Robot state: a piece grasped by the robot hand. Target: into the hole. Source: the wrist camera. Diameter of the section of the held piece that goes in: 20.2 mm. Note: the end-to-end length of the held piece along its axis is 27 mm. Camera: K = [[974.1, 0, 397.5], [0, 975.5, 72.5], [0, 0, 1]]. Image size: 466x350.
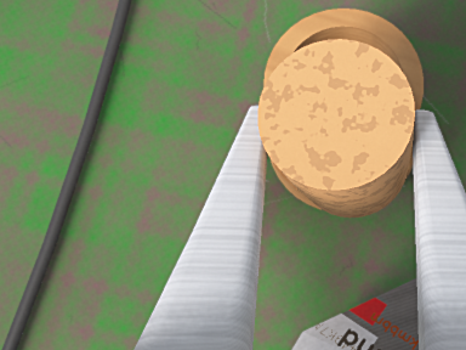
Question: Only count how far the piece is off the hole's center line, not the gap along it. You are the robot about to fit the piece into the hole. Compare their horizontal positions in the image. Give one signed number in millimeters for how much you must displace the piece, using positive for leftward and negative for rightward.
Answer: +1.6 mm
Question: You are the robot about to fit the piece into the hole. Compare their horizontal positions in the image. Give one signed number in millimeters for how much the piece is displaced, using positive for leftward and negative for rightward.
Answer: -1.6 mm
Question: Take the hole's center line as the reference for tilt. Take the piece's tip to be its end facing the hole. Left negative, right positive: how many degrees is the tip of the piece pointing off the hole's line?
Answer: 6°
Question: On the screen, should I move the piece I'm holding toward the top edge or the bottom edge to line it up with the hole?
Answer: top
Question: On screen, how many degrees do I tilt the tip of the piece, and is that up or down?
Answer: 2°, up
